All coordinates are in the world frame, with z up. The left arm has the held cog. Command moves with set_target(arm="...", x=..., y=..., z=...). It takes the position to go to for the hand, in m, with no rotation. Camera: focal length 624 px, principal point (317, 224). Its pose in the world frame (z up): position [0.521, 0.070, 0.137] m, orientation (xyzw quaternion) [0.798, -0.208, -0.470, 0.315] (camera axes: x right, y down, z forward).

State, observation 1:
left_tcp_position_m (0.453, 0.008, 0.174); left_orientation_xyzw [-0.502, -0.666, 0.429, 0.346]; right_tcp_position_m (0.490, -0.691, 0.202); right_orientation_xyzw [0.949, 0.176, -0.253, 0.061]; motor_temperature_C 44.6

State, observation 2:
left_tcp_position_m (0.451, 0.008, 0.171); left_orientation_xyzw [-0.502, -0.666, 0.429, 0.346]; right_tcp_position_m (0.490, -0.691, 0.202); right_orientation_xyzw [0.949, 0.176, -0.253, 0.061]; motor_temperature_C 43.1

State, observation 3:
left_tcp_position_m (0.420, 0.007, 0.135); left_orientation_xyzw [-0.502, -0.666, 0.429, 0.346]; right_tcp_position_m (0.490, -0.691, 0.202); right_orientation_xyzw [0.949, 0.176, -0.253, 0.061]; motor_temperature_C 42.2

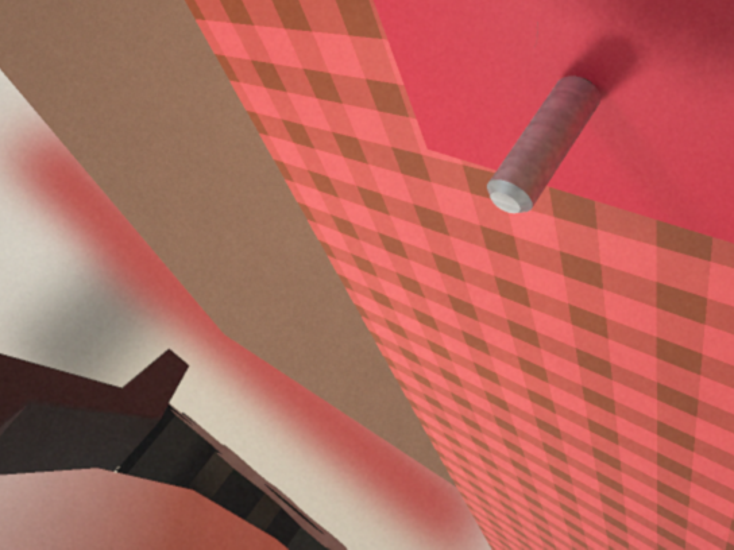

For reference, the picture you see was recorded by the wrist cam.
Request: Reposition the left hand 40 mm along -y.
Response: set_target(arm="left", x=0.420, y=-0.033, z=0.135)
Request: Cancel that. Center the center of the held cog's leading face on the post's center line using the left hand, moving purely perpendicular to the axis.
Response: set_target(arm="left", x=0.420, y=0.006, z=0.135)
